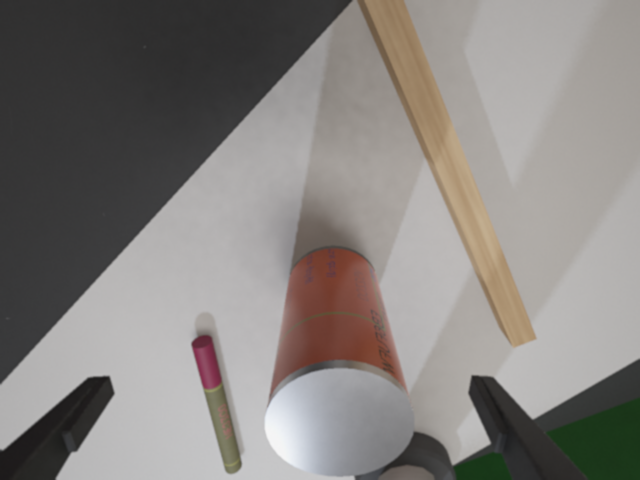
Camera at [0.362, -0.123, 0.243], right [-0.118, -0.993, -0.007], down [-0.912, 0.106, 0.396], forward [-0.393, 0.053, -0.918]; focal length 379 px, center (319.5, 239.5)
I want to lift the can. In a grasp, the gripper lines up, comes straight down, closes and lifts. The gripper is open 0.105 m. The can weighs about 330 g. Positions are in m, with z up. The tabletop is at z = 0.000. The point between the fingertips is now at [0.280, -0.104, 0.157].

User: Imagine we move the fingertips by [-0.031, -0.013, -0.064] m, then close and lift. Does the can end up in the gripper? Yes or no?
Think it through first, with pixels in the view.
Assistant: Open fingertips: [227, 331] and [446, 330]
Their height above the table: 0.093 m
Way in: clear.
The fingers overlap it by 0.029 m from their tips.
They meet a corner or a slope.
That's too steep for friction to hold.
Answer: No

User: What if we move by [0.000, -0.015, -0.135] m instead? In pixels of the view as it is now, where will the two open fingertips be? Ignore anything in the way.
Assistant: [247, 219] and [416, 218]

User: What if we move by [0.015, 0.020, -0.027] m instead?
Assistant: [83, 299] and [385, 298]

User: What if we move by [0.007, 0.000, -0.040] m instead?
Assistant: [159, 293] and [433, 292]

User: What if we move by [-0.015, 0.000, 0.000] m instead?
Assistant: [129, 419] and [467, 419]

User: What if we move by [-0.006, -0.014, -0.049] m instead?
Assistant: [208, 305] and [460, 304]

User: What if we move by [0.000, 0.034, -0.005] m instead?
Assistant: [17, 381] and [352, 381]
